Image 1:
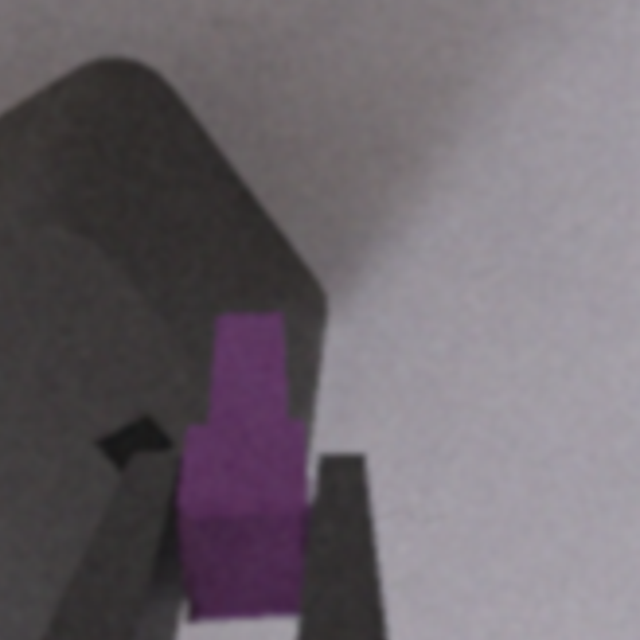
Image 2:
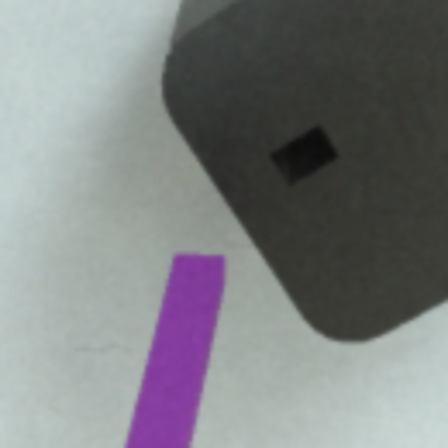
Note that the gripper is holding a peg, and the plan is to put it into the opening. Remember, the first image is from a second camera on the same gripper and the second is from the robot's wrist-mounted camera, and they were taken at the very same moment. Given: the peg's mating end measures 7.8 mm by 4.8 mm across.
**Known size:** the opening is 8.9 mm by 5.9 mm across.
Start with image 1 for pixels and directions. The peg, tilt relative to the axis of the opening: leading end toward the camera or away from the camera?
away
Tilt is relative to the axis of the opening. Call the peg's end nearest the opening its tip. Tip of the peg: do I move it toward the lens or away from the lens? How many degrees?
Toward the lens, 16.3°
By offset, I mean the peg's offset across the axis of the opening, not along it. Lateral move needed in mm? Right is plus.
-10.6 mm
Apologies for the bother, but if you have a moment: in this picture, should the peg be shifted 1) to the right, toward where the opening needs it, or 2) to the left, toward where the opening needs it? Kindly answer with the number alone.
2
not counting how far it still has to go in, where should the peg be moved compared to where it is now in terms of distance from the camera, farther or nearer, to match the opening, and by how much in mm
farther, 20.9 mm
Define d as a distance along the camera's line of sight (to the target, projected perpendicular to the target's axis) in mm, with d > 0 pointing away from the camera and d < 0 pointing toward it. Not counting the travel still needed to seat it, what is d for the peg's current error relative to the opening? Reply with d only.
-20.9
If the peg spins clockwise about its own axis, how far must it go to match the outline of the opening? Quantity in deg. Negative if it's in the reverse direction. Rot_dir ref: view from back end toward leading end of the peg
-31.5
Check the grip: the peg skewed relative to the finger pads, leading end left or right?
left
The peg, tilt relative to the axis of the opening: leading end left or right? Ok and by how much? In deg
left, 2.1°
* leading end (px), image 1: (251, 333)
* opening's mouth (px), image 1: (134, 444)
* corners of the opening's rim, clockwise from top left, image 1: (92, 442), (148, 412), (177, 445), (121, 475)
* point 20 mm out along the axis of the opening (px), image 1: (108, 541)
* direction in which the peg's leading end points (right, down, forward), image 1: [-0.11, -0.30, 0.95]
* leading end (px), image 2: (200, 266)
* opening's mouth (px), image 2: (304, 155)
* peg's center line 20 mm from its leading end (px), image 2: (180, 353)
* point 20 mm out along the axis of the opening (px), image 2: (307, 205)
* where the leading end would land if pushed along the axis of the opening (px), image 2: (200, 263)
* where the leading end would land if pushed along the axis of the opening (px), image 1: (252, 328)
